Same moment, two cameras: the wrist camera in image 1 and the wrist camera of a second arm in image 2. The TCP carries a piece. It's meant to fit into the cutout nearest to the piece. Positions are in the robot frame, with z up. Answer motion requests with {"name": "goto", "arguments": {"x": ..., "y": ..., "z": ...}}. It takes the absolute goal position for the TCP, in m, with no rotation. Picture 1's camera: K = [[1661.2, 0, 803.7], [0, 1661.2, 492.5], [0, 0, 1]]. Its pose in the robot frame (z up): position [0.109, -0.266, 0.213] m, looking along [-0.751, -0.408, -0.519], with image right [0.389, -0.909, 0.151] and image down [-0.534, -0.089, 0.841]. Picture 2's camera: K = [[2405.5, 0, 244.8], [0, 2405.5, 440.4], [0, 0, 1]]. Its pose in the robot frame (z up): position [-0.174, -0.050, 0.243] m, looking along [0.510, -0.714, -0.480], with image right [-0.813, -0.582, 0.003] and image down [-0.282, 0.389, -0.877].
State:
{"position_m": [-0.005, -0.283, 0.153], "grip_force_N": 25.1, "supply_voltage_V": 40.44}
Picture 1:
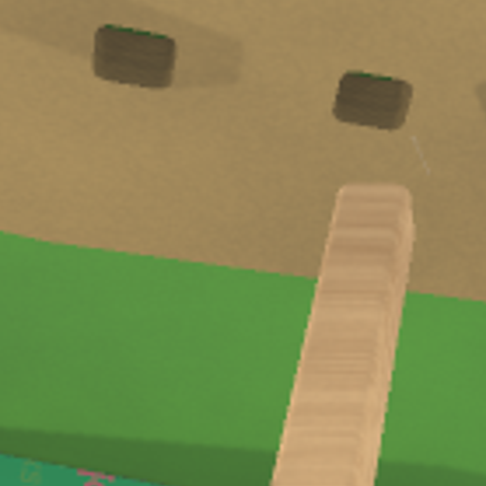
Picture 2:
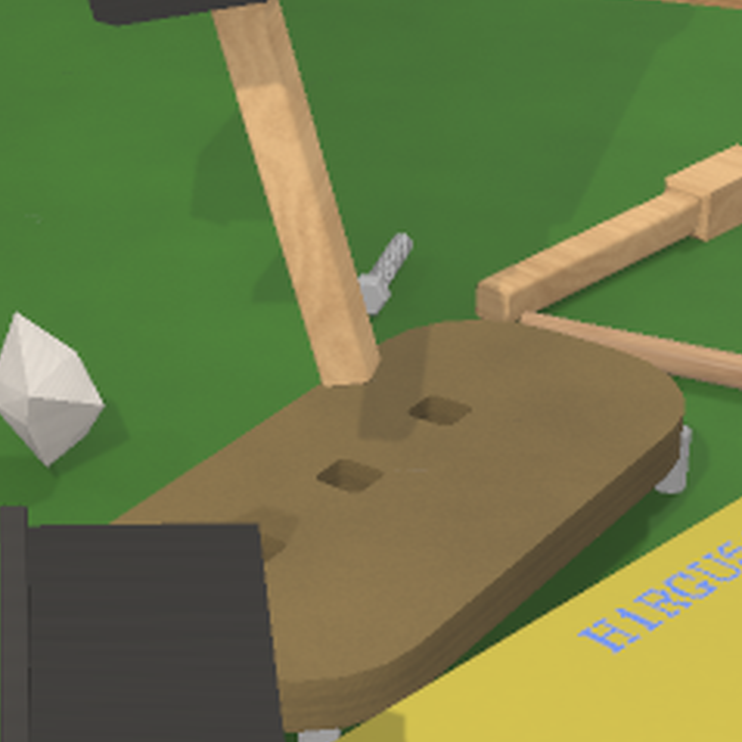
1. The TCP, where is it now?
[-0.005, -0.283, 0.153]
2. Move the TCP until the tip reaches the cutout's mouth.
{"name": "goto", "arguments": {"x": -0.005, "y": -0.283, "z": 0.137}}
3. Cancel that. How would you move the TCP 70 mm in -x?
{"name": "goto", "arguments": {"x": -0.075, "y": -0.283, "z": 0.153}}
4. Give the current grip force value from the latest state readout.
25.1 N
